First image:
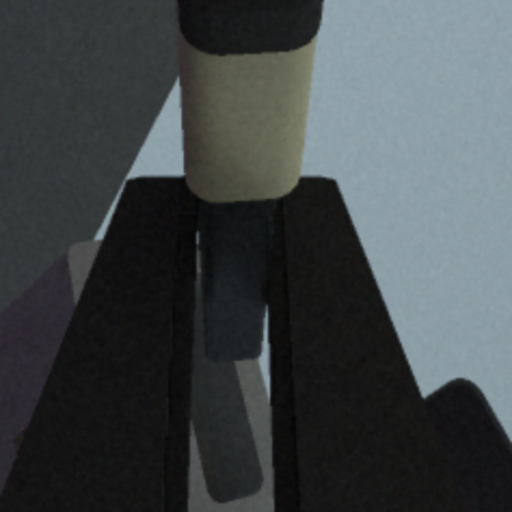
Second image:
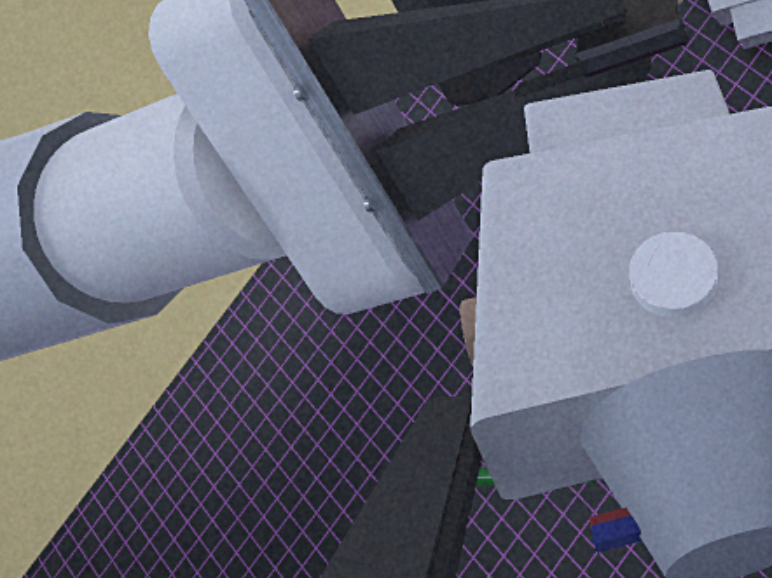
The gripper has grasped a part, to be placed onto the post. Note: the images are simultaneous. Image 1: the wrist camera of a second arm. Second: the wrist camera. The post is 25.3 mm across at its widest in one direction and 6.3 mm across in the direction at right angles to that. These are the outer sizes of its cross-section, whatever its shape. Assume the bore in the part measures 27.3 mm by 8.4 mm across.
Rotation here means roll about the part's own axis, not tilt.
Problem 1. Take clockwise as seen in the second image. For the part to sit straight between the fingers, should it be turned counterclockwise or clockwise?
Clockwise
